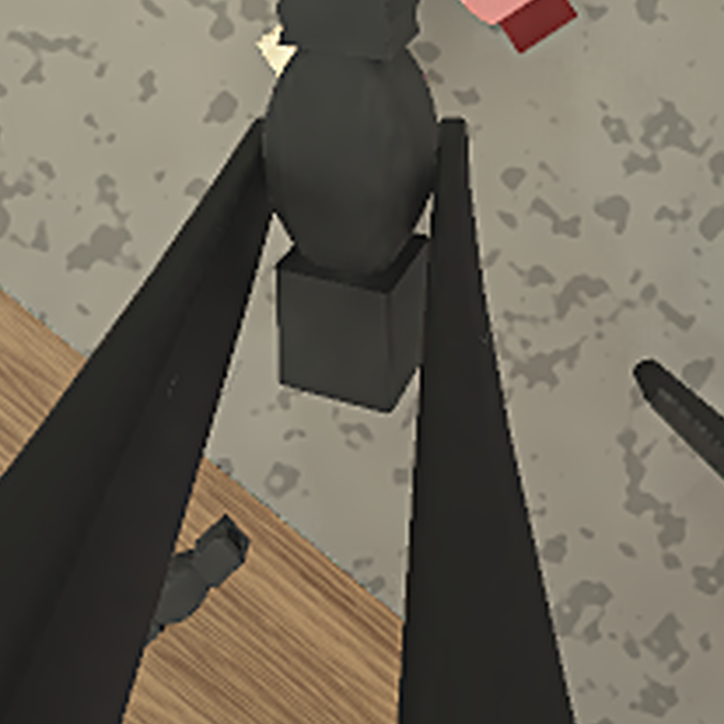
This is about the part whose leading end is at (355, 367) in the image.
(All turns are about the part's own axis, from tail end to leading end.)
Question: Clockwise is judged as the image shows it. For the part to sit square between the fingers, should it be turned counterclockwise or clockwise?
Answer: counterclockwise
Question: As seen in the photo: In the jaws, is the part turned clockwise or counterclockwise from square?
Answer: clockwise
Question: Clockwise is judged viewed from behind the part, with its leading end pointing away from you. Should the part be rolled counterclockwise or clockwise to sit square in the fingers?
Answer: counterclockwise
